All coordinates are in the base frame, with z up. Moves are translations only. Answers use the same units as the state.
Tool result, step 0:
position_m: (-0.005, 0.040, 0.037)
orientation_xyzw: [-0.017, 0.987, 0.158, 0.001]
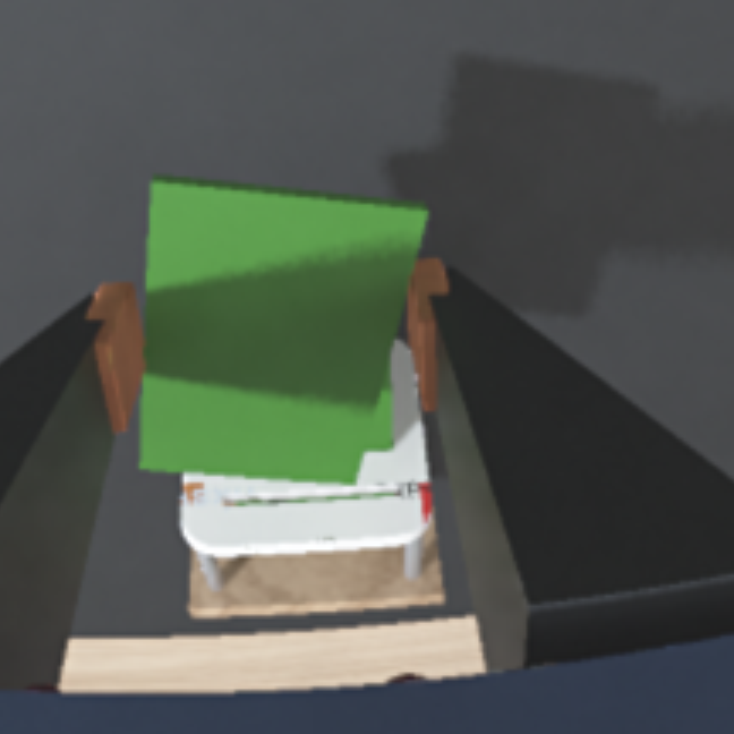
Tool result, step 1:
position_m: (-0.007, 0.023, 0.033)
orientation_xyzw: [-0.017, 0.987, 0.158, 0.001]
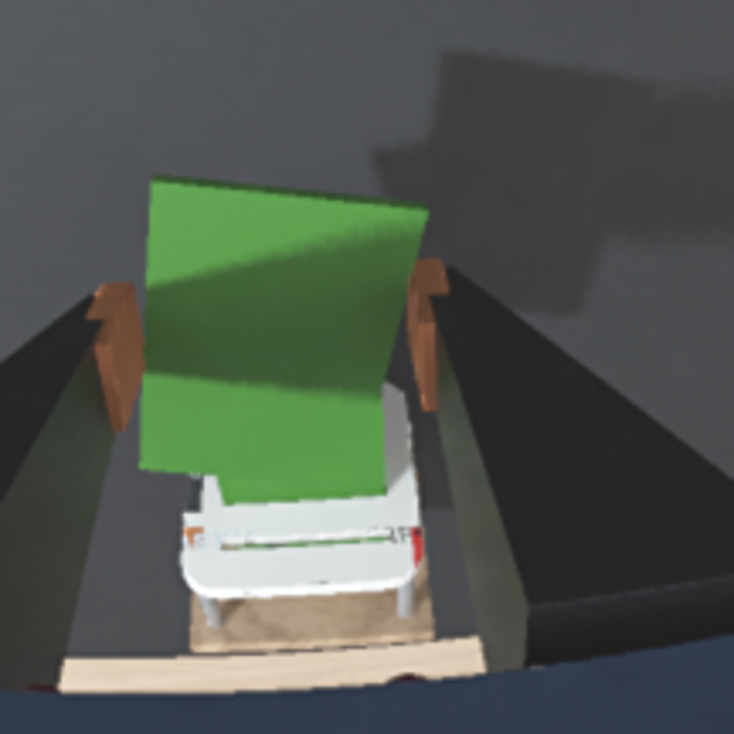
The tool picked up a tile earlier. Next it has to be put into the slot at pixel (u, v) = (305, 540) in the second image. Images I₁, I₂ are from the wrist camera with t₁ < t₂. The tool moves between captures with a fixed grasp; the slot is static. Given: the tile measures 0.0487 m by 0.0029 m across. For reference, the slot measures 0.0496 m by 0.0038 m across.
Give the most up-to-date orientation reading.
[-0.017, 0.987, 0.158, 0.001]
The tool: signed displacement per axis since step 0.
(-0.002, -0.017, -0.004)
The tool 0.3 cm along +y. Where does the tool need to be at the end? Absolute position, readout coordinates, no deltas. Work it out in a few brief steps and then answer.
Now at (-0.007, 0.023, 0.033)
Move by (0.000, 0.003, 0.000)
x: -0.007 + 0.000 = -0.007
y: 0.023 + 0.003 = 0.026
z: 0.033 + 0.000 = 0.033
Final answer: (-0.007, 0.026, 0.033)
